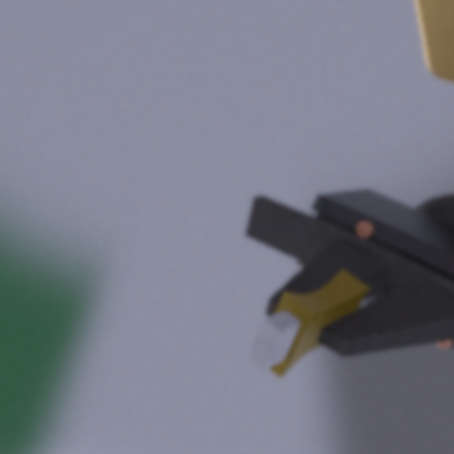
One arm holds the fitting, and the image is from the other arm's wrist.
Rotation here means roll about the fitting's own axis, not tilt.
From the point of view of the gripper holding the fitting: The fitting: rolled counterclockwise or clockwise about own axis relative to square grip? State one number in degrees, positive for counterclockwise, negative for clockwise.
10

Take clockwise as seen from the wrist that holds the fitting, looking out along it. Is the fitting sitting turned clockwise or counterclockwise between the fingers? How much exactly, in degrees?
10° counterclockwise

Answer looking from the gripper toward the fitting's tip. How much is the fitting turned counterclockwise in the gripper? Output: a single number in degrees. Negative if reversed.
10
